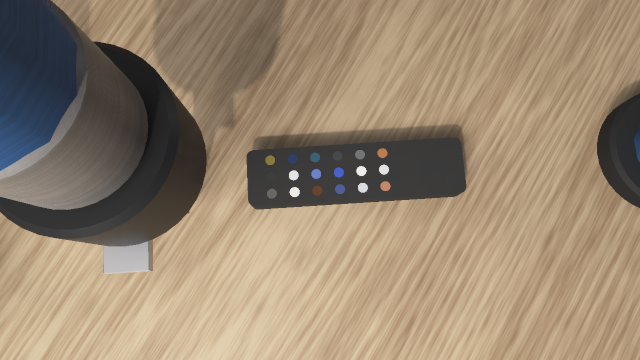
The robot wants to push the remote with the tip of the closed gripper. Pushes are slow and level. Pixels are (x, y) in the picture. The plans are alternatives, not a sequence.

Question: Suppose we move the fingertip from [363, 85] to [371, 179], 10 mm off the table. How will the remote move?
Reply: It slides, and turns clockwise by about 25° (seen from above).

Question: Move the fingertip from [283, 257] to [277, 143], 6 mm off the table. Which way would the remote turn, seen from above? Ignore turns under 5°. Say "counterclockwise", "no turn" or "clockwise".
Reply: clockwise

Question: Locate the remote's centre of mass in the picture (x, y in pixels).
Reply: [355, 173]

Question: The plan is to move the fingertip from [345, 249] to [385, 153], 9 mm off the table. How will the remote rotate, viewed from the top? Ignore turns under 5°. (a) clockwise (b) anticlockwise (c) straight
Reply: b

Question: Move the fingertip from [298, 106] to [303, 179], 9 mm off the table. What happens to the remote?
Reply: It slides, and turns counterclockwise by about 20° (seen from above).

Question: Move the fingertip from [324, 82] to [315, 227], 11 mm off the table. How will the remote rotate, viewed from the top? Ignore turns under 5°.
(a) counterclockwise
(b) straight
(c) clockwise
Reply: a

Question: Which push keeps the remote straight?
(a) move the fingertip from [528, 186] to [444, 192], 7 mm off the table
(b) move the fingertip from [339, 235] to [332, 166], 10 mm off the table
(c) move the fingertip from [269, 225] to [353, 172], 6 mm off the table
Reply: (a)

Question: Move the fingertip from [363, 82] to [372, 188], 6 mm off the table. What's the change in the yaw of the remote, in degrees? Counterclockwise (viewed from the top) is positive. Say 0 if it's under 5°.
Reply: -28

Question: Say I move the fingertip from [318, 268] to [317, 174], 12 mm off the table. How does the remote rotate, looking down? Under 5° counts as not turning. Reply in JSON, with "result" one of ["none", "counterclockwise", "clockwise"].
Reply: {"result": "clockwise"}

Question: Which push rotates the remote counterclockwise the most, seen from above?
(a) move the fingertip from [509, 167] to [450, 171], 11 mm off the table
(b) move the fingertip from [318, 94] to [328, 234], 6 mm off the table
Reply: (b)

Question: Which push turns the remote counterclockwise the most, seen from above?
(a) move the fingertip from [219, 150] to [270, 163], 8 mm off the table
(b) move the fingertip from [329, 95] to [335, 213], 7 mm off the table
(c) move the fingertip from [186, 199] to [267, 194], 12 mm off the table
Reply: (b)

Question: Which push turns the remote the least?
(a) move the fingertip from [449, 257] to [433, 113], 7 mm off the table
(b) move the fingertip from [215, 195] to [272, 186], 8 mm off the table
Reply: (b)
